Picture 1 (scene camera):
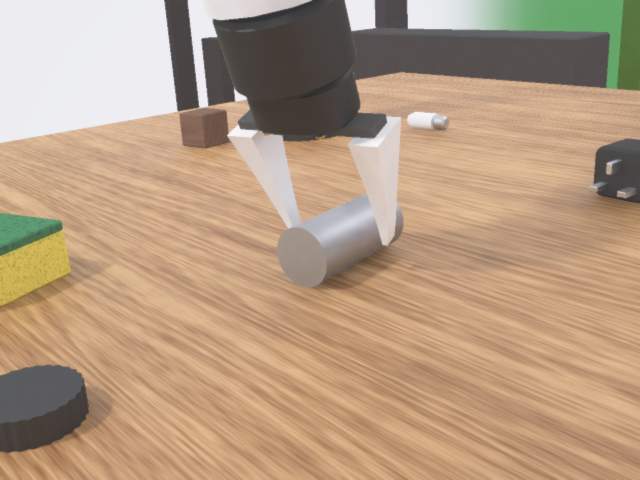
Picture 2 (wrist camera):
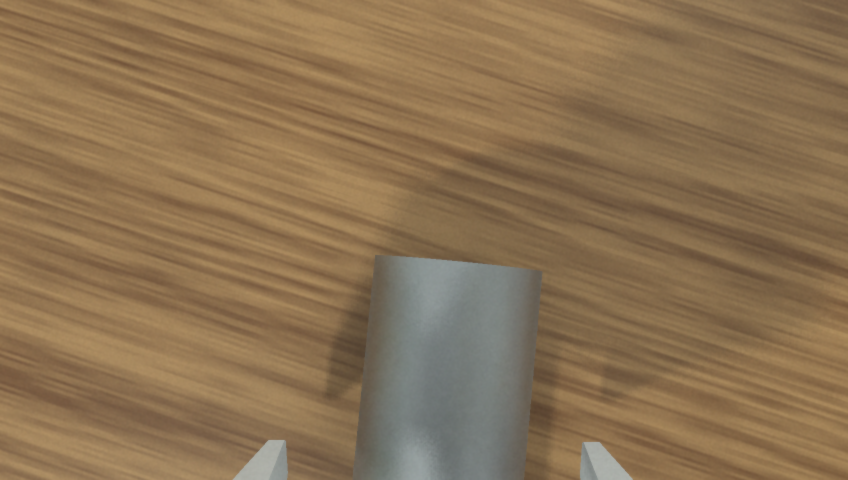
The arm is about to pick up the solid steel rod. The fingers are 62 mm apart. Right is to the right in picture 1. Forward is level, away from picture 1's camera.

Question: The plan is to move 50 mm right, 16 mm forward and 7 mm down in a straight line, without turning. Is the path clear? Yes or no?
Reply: No
